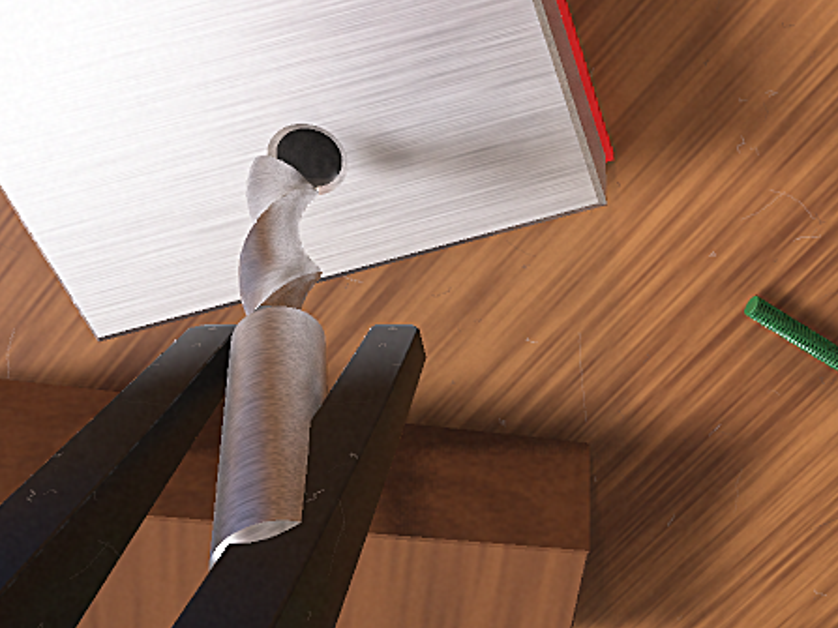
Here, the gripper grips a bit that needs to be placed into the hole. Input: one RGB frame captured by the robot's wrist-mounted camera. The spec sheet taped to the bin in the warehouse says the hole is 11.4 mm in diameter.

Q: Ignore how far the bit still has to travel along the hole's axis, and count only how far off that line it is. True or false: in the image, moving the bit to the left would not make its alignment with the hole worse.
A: False

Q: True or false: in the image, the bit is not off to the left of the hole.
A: False

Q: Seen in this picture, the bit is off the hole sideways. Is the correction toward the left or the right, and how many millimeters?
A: Toward the right, 1.1 mm

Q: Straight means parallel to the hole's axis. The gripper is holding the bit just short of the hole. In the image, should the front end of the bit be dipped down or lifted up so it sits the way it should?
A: down

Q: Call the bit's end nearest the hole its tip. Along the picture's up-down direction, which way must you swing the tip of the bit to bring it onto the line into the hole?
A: Downward

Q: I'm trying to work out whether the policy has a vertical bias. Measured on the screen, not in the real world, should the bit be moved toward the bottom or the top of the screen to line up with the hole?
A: Bottom

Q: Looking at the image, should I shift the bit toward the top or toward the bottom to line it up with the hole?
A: Shift it toward the bottom of the image.

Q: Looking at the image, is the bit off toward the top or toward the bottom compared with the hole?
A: It's off toward the top of the image.

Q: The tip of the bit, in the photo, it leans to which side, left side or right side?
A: left

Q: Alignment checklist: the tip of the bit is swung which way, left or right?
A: left

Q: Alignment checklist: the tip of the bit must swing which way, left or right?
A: right
